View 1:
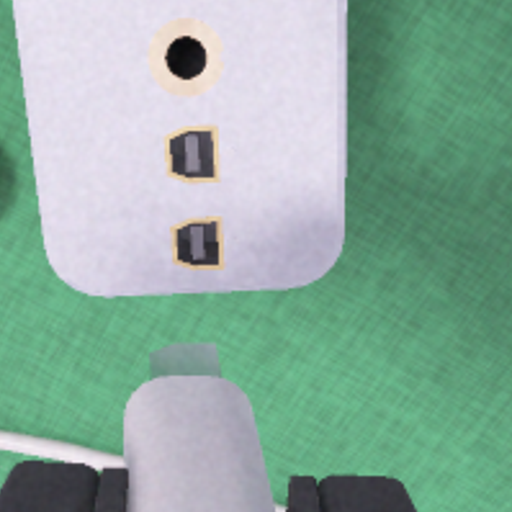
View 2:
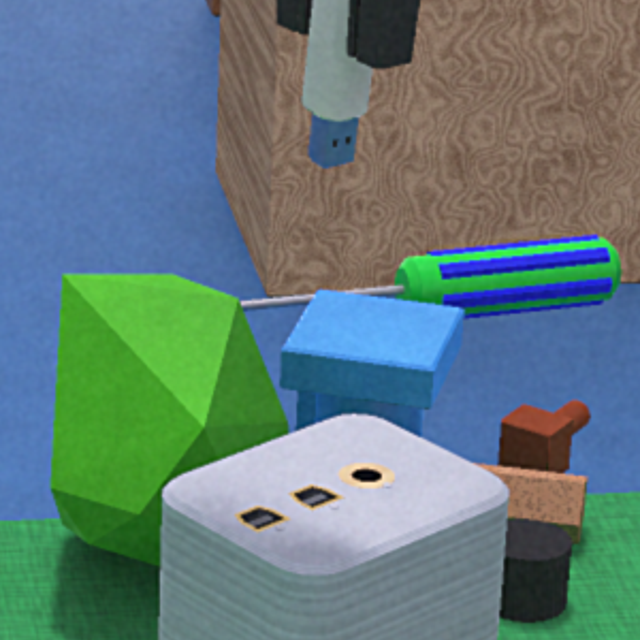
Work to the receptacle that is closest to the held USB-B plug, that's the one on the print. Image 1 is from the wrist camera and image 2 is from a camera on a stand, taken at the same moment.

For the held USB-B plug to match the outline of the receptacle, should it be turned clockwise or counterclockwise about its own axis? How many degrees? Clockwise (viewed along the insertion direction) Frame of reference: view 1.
Counterclockwise, 6 degrees

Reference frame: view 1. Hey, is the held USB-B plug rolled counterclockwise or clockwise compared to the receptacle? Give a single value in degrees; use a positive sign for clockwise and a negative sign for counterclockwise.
6

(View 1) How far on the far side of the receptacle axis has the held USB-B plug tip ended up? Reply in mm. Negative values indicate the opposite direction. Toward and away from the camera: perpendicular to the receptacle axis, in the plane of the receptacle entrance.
1.3

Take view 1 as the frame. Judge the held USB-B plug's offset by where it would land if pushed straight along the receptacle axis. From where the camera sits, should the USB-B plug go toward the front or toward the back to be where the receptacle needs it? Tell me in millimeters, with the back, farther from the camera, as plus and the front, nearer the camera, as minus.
-1.3 mm

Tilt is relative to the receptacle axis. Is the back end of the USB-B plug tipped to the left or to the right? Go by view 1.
right
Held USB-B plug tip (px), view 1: (181, 374)
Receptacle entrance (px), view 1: (192, 154)
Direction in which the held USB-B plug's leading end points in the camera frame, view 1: [-0.08, -0.49, 0.87]
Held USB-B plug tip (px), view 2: (328, 159)
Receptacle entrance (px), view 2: (314, 496)
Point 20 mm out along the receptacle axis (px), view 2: (318, 417)
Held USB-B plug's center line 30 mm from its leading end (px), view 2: (343, 29)
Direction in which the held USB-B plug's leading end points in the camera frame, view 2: [-0.05, 0.86, 0.51]
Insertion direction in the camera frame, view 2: [0.00, 0.89, 0.45]
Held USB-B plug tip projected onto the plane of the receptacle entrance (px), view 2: (311, 499)
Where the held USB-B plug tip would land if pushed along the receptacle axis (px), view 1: (196, 162)
